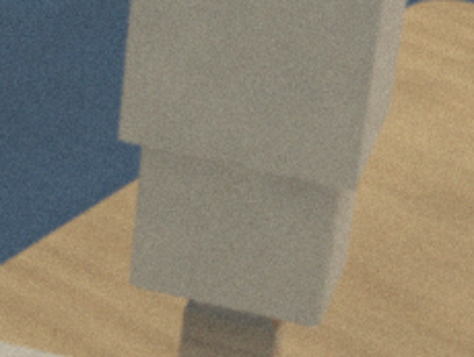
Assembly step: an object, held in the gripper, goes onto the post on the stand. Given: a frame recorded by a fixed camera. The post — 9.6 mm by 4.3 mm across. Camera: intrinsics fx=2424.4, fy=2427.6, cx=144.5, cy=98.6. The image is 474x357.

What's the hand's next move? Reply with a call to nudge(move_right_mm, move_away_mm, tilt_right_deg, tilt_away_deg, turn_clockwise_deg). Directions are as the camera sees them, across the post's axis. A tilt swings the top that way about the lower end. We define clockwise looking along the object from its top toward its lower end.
nudge(0.1, 0.0, 0, 0, 0)
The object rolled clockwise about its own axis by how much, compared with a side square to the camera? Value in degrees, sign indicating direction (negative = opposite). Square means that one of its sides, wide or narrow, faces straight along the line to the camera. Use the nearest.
10
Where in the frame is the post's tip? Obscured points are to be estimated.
(236, 301)
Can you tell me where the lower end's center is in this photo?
(238, 272)
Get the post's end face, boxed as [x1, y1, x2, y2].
[197, 288, 274, 315]
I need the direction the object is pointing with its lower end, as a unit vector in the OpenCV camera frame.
[-0.09, 0.88, 0.47]
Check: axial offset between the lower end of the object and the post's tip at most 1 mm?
No
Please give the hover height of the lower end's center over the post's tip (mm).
3.4 mm
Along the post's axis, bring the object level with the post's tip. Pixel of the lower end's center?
(235, 301)
